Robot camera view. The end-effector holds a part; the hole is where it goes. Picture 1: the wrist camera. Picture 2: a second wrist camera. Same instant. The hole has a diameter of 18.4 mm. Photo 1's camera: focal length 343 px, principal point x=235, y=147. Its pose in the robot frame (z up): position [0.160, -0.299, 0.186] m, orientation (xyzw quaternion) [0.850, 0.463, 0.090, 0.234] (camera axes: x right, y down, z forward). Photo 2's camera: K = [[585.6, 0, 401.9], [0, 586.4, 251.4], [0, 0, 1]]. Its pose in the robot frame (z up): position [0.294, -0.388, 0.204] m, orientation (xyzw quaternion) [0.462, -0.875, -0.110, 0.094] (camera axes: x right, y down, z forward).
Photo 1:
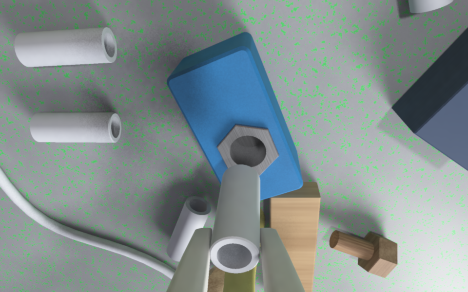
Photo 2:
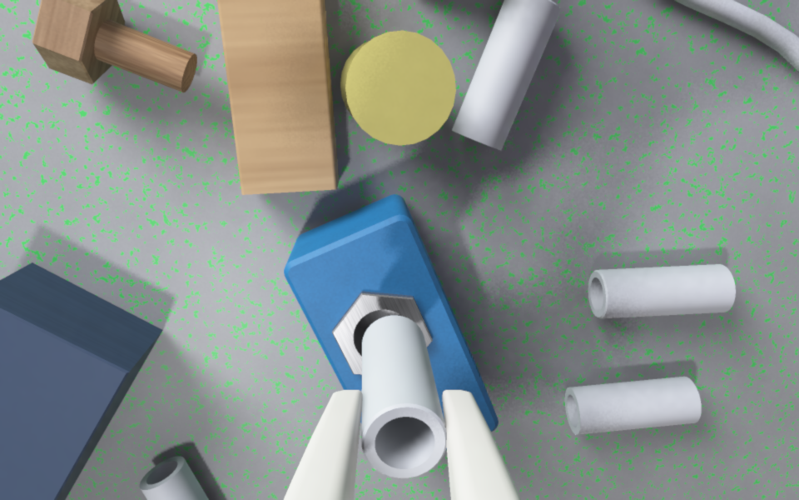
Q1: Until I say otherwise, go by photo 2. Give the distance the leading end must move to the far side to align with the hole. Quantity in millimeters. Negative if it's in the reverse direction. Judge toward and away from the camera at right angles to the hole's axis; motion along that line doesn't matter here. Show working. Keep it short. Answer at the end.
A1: Photo 2: leading end at x=393, y=344, hole at x=382, y=337
Photo 1: leading end at x=240, y=180, hole at x=247, y=151
Let g be the gap along the axis, d the offset away from photo 2's camera, and s the offset to the right in photo 2
s ≈ 3.0 mm
In photo 2 it looks 2.3 mm out along the axis: 0.42 g + 0.91 d - 0.02 s = 2.3
In photo 1 it looks 13.5 mm out along the axis: 0.5 g - 0.86 d + 0.1 s = 13.5
Solving: g = 17.2 mm, d = -5.3 mm
Answer: +5.3

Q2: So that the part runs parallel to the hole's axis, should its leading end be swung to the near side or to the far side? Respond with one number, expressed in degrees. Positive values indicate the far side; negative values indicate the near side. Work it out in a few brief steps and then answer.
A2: If it were straight, the part would be seen about 25° from end-on
It's seen about 25° from end-on
Its rear end leans 25 - 25 = 0°
Answer: 0
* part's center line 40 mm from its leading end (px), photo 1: x=235, y=243
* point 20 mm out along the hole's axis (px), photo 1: x=246, y=173
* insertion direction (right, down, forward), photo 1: [0.06, -0.48, 0.87]
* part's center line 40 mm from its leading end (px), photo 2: x=402, y=425
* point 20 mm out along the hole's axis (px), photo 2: x=385, y=367
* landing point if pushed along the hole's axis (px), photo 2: x=390, y=320
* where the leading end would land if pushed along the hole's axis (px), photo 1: x=242, y=161

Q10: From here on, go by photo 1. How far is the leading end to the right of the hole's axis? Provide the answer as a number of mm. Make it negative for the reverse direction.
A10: -2.2

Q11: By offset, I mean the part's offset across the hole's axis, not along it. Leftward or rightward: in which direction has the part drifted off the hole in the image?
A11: Leftward

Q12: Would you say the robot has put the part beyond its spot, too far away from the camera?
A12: Yes

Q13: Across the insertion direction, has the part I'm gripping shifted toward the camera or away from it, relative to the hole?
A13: It has shifted away from the camera.
